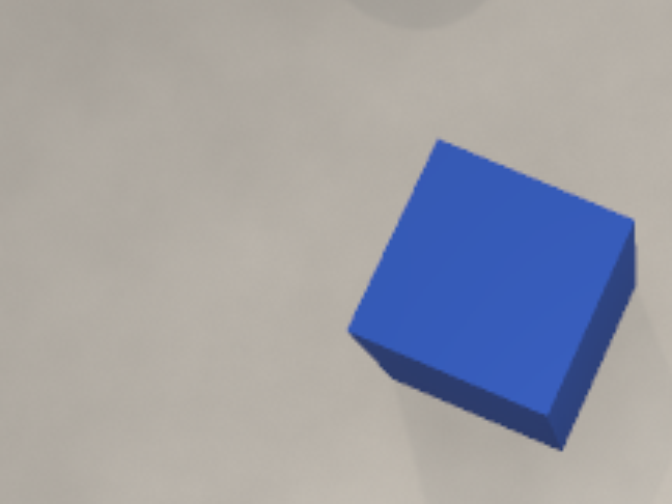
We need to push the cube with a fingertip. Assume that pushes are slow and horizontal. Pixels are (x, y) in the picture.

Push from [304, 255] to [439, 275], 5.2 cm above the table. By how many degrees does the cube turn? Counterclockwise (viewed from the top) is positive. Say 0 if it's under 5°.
0
